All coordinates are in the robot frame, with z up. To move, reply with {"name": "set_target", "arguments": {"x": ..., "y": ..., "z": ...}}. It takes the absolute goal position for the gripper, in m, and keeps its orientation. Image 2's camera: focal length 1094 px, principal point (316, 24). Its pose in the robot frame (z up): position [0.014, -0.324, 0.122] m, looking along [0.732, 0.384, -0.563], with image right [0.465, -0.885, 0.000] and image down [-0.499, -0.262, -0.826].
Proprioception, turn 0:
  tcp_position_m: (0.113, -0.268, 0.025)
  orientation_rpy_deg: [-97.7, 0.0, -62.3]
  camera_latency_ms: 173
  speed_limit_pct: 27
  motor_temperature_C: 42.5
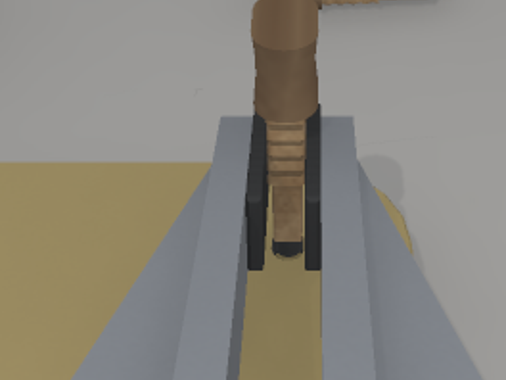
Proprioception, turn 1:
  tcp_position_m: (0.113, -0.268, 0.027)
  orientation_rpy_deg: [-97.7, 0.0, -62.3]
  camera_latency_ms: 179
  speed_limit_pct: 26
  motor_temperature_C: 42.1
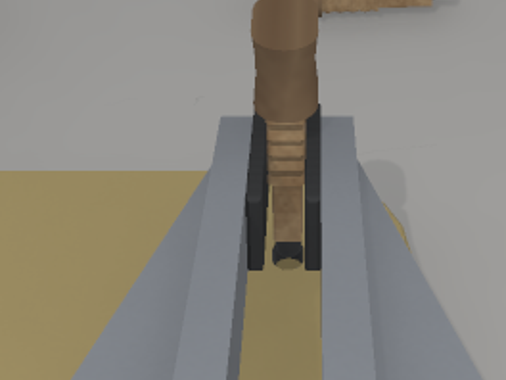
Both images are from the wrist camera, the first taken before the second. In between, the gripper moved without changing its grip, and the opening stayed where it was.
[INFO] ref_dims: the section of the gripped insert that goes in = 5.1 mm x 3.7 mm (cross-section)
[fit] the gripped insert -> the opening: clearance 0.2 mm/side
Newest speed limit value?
26%
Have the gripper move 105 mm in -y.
{"name": "set_target", "arguments": {"x": 0.113, "y": -0.373, "z": 0.027}}
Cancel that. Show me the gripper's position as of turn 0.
(0.113, -0.268, 0.025)
